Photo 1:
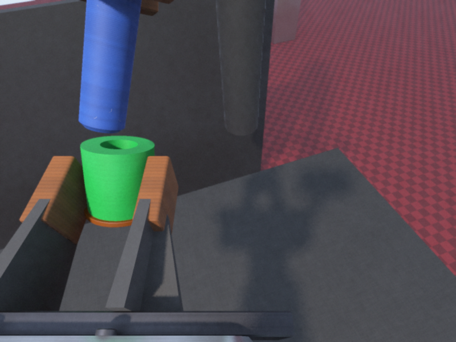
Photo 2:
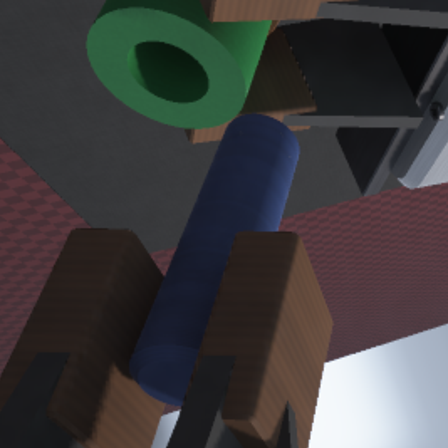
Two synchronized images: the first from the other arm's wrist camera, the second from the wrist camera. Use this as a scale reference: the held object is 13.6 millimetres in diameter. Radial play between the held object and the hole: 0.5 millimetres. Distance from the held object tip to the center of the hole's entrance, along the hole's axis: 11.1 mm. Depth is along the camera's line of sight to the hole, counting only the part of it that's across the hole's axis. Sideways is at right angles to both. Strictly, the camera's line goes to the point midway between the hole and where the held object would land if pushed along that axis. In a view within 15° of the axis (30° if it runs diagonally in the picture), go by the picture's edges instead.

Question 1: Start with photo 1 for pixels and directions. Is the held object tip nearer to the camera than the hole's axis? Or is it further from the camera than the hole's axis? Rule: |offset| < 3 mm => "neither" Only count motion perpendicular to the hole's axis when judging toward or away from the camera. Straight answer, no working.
Nearer
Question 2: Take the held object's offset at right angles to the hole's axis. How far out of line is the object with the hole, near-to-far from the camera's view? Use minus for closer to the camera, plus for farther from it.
-19 mm
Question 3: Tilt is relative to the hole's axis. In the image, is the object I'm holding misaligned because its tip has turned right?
No
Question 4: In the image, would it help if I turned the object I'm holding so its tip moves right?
Yes
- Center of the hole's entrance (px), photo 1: (119, 144)
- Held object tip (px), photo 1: (102, 128)
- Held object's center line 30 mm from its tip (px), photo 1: (112, 28)
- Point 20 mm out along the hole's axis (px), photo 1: (116, 94)
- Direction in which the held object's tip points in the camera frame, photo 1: [-0.26, 0.91, 0.33]
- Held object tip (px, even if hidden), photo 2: (263, 140)
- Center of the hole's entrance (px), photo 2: (168, 73)
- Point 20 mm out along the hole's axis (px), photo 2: (135, 148)
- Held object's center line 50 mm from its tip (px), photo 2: (192, 346)
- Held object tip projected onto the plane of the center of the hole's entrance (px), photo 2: (275, 100)
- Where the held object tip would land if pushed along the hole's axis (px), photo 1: (104, 159)
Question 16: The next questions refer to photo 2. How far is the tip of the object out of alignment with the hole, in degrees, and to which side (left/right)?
2 degrees, right
